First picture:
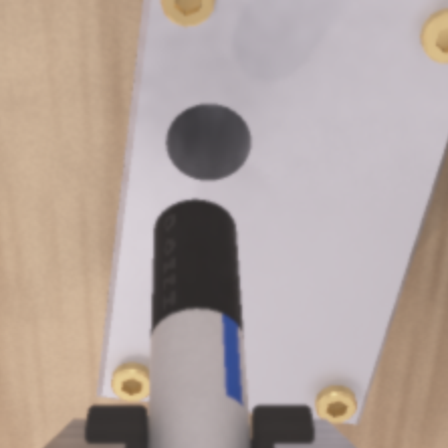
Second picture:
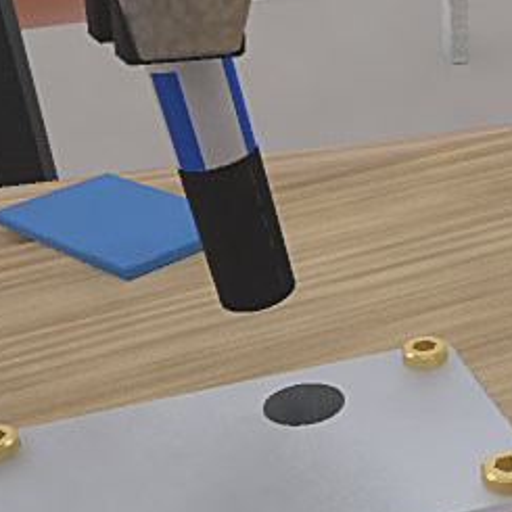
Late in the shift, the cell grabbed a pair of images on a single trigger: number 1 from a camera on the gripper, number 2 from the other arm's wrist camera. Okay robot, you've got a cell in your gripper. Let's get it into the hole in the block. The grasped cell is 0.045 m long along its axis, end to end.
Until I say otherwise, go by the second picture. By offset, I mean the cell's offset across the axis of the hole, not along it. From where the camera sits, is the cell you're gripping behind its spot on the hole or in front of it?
Behind
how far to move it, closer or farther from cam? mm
closer, 0.9 mm
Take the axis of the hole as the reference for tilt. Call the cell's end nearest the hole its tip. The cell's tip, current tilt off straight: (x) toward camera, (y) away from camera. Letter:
y
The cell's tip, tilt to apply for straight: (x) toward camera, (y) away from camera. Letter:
x
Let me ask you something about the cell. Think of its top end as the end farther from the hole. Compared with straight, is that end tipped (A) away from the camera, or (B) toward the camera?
B
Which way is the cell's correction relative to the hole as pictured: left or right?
Right
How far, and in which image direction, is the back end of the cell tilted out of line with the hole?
7° to the left
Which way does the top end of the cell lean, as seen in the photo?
Left
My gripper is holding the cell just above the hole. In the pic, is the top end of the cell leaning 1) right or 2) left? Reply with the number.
2
